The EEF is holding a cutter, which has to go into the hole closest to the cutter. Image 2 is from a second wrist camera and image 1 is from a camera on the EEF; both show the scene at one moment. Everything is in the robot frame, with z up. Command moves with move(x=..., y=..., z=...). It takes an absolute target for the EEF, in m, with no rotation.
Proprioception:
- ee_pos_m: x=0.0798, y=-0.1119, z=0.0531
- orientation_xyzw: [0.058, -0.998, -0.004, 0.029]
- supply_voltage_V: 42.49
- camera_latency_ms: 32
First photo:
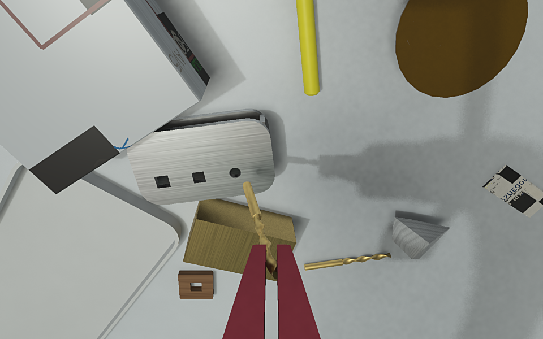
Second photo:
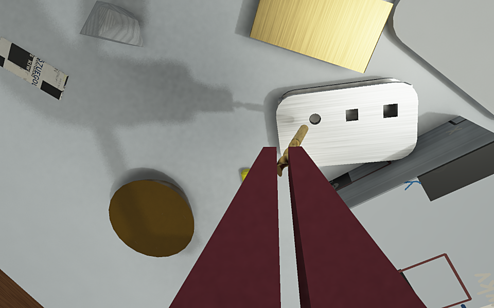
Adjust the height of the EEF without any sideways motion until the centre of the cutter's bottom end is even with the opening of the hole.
move(x=0.0798, y=-0.1119, z=0.0364)
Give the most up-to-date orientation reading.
[0.058, -0.998, -0.004, 0.029]
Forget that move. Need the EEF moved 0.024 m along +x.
move(x=0.1038, y=-0.1119, z=0.0531)
